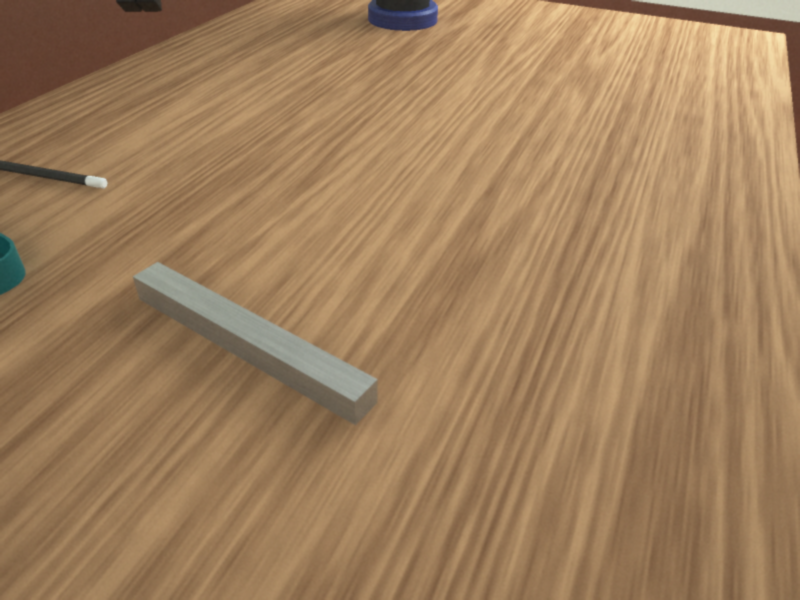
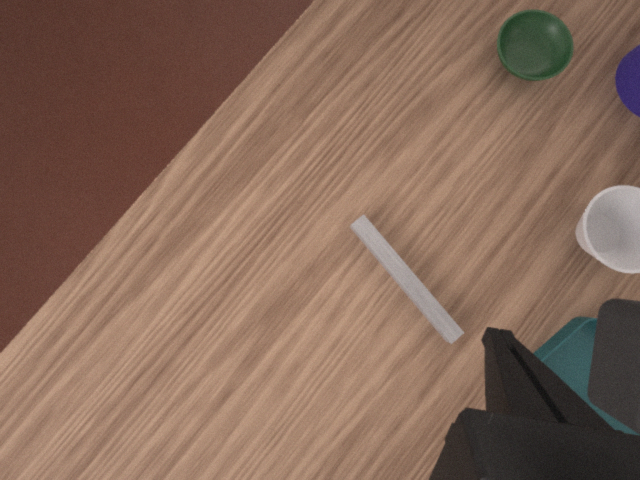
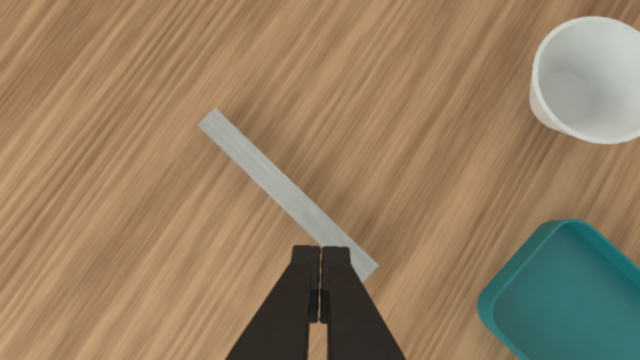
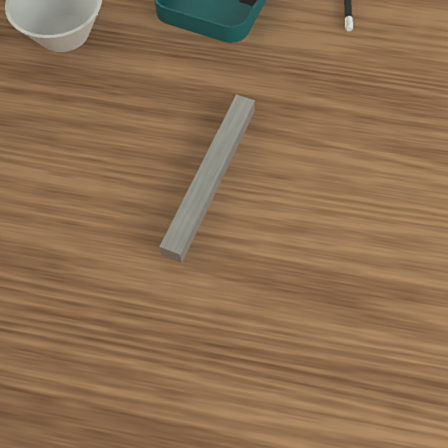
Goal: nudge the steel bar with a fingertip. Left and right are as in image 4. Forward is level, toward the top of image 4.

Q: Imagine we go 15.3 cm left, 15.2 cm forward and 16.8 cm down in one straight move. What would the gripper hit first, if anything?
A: The bowl
